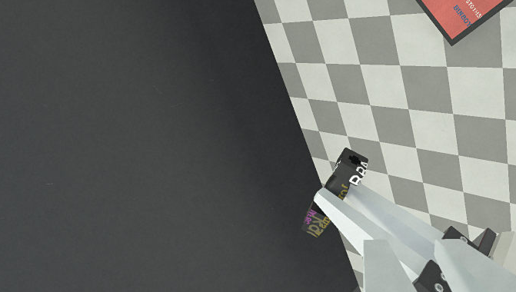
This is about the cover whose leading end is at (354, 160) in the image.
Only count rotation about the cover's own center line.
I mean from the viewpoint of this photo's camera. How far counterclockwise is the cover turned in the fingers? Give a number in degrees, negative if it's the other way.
+20

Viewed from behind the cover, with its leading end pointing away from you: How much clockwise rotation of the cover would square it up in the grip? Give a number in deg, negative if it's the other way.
-20

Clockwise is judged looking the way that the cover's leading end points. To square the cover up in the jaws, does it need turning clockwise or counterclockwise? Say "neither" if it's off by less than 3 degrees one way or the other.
counterclockwise

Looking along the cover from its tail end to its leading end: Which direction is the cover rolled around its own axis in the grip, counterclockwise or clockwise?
clockwise

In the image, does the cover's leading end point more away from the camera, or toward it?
toward
